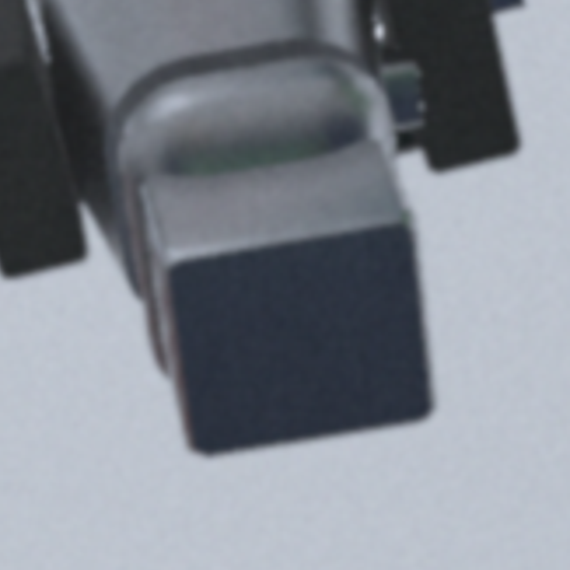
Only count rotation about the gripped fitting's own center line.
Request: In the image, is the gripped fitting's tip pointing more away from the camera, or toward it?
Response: Toward

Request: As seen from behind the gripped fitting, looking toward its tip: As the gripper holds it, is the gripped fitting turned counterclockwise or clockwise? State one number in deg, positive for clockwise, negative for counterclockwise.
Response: -6
